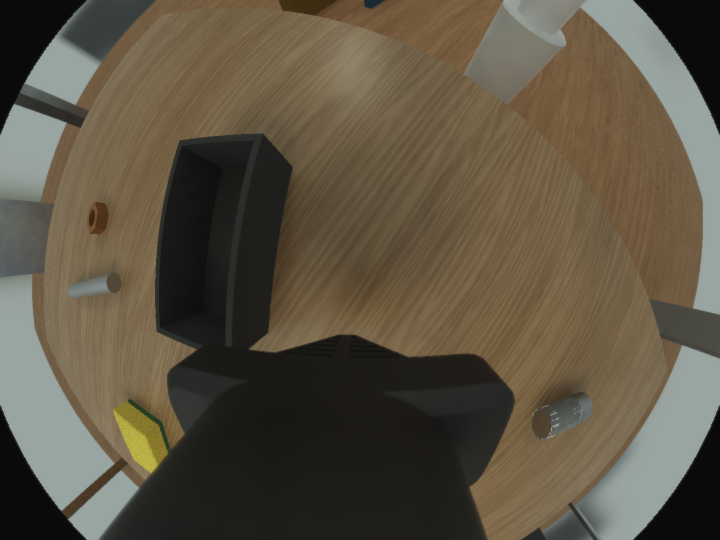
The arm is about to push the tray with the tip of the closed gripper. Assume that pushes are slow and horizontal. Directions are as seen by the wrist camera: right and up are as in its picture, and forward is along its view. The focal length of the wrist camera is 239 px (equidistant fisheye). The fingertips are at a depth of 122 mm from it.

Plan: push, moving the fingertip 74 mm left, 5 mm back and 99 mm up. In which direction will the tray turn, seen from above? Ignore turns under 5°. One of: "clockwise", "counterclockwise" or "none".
counterclockwise

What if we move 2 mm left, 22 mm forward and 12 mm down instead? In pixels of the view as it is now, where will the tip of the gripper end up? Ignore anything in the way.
(346, 352)
